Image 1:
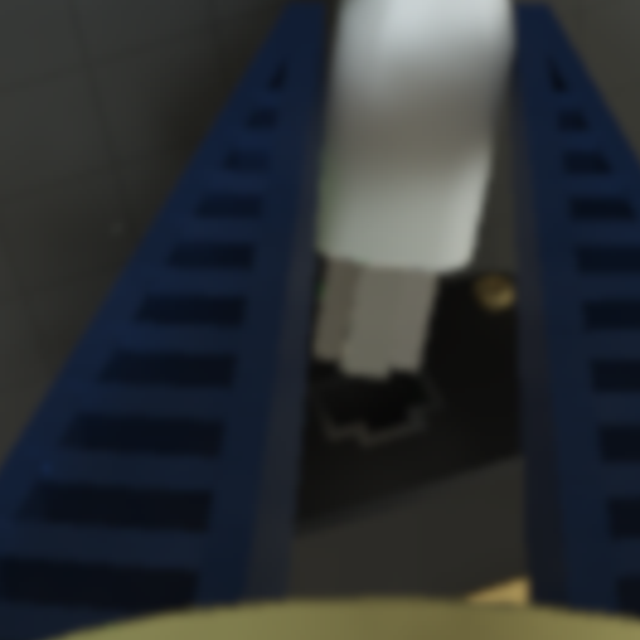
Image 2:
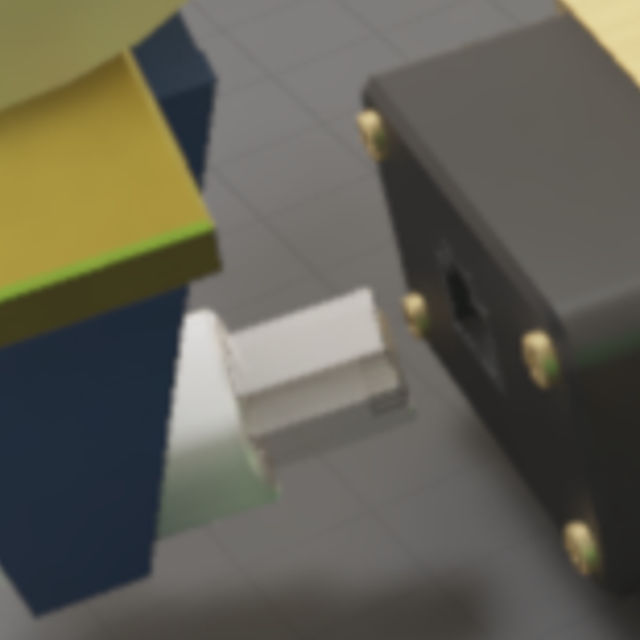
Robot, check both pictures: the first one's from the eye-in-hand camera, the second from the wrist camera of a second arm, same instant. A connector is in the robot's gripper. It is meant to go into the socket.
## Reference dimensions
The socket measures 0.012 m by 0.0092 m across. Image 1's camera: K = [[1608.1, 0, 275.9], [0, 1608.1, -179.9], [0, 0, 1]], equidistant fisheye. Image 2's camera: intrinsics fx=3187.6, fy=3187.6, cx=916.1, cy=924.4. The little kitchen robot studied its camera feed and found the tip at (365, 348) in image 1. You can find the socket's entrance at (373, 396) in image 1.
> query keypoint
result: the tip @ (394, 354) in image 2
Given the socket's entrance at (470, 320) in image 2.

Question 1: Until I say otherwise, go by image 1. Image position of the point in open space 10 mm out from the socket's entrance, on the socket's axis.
(373, 337)
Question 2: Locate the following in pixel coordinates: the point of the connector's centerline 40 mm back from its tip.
(426, 27)
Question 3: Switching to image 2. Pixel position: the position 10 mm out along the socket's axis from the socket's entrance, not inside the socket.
(374, 354)
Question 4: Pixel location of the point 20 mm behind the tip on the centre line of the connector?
(198, 420)
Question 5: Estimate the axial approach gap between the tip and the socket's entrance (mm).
8.4 mm
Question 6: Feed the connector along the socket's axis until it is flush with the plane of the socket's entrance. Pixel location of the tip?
(474, 326)
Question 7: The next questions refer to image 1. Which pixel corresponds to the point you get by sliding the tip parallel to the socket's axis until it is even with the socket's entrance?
(365, 398)
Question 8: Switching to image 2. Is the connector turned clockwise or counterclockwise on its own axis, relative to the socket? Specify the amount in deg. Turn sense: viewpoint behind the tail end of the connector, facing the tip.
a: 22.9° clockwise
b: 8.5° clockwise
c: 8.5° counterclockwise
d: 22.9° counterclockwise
a
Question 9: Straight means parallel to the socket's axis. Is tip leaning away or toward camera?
toward
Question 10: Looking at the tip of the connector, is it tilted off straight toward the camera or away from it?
Toward
